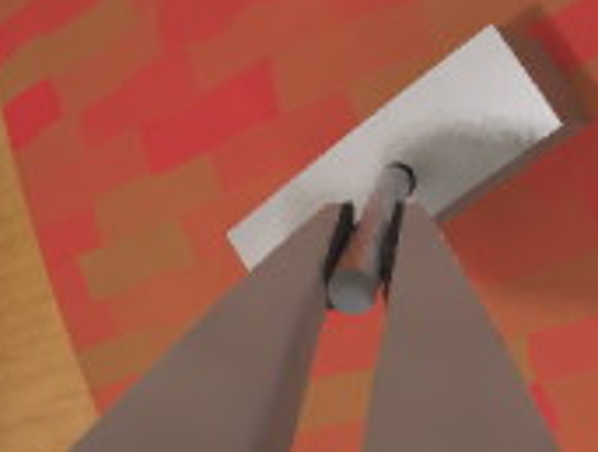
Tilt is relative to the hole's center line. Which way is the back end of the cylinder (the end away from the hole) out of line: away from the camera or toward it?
Toward it
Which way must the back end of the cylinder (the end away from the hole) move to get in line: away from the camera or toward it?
Away from the camera
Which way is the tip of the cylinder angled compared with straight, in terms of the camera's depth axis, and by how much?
Away from the camera, 14°
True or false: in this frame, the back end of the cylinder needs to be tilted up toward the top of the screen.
True
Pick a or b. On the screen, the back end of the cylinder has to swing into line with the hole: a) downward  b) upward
b
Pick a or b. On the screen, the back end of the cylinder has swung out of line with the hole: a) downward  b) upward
a
